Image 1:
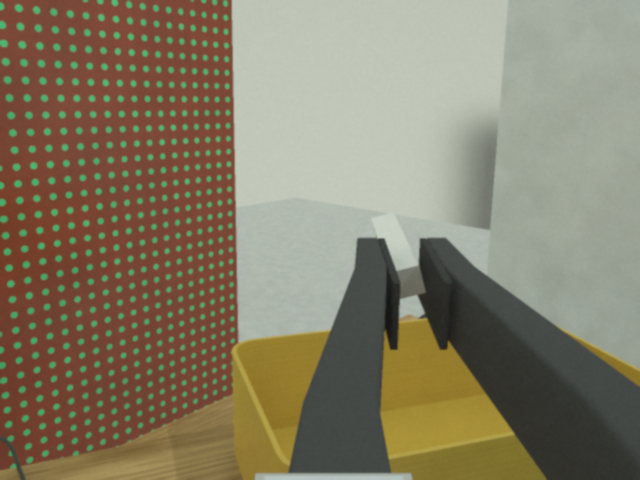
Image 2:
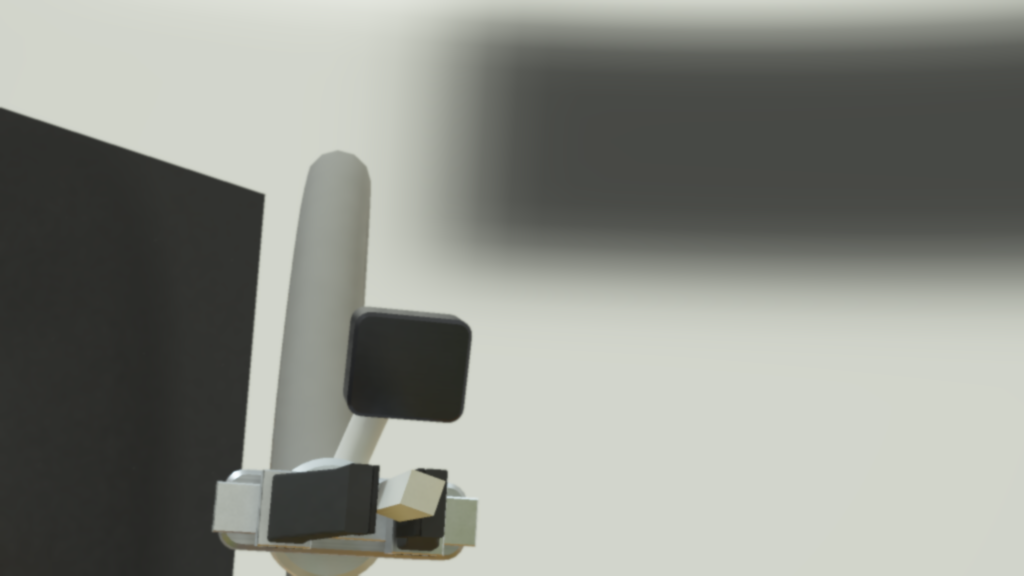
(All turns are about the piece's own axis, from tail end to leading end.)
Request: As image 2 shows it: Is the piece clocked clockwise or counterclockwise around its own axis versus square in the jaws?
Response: Clockwise

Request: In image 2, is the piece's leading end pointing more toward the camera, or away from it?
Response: Toward

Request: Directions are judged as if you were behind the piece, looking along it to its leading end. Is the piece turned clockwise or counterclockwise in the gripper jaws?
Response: Counterclockwise

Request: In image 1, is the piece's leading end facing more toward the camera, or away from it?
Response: Away

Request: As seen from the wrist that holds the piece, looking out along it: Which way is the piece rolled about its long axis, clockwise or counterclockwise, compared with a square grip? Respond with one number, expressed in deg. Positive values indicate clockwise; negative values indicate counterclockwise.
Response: -16

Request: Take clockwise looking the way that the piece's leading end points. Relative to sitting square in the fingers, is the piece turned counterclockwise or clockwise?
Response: Counterclockwise
